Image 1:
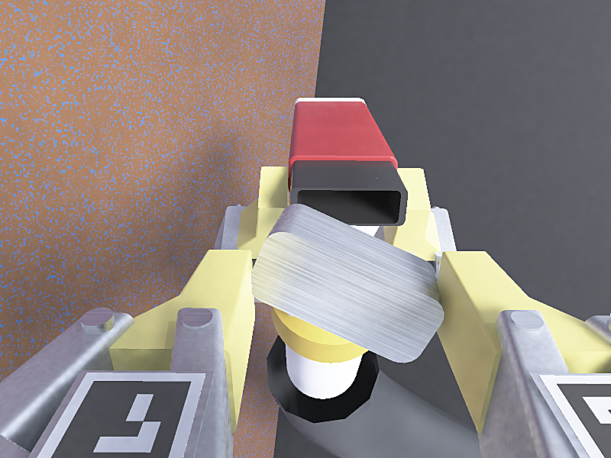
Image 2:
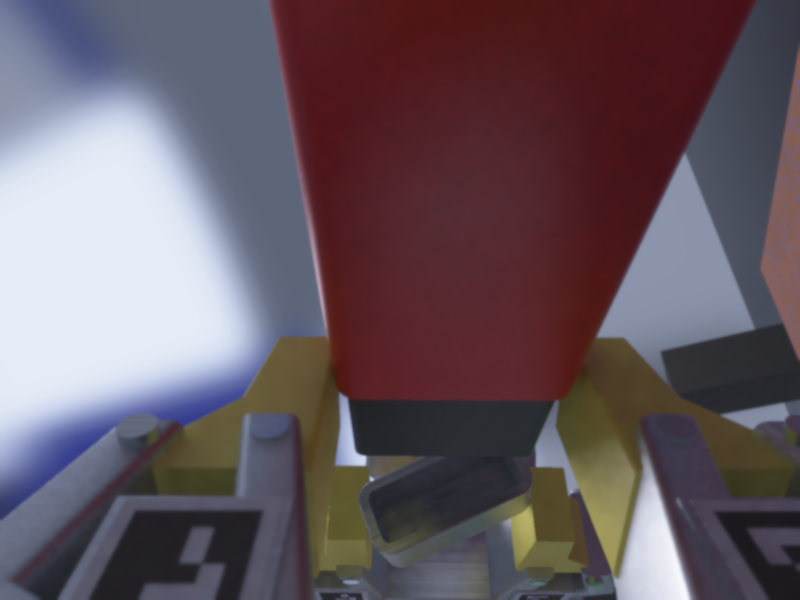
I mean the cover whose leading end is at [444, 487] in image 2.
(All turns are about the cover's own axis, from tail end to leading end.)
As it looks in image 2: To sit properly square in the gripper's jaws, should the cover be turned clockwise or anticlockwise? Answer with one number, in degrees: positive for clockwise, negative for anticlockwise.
23
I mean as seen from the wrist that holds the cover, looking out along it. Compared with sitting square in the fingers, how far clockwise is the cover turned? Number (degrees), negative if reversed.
23
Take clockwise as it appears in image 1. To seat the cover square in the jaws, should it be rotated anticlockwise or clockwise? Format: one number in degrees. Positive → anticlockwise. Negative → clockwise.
23
